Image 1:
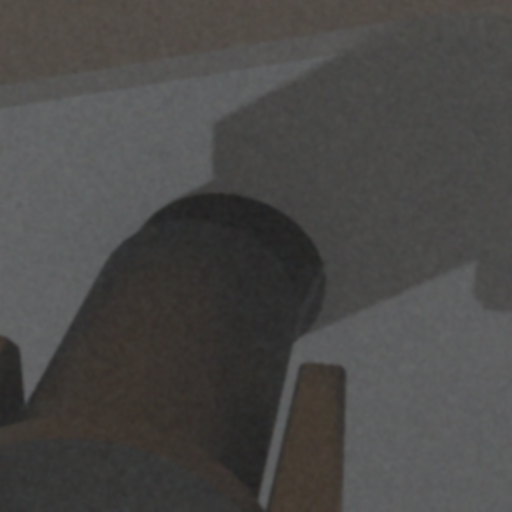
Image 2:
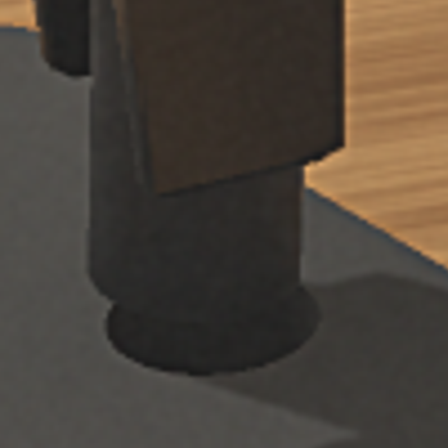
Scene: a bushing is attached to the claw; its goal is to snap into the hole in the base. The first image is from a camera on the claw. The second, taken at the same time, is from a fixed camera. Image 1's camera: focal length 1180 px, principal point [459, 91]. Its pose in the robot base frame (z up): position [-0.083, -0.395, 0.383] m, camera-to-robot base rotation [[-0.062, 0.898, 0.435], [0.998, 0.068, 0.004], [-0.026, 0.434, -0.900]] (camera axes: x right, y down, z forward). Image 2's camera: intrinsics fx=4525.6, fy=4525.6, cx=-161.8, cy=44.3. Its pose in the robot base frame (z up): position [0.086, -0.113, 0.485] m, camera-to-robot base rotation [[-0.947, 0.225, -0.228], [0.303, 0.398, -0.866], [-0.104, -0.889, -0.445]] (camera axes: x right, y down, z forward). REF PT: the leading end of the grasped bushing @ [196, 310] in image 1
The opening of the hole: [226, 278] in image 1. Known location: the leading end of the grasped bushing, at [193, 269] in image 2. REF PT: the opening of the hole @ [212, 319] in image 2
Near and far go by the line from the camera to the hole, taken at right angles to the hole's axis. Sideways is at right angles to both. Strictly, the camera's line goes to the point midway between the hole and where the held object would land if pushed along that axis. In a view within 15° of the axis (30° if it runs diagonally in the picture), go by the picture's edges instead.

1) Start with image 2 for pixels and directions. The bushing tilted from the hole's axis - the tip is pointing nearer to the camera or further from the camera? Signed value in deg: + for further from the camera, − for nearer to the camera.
0
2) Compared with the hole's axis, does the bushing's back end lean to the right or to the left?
right
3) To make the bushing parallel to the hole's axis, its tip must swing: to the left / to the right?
right
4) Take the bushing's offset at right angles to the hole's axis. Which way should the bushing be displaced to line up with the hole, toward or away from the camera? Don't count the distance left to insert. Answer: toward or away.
toward
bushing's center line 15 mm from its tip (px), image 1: [155, 419]
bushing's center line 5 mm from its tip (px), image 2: [195, 215]
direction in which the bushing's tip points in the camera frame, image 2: [0.01, 0.89, 0.45]
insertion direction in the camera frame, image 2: [0.10, 0.89, 0.45]
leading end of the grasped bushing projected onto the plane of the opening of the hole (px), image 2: [197, 311]
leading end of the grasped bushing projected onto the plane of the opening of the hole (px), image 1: [206, 283]
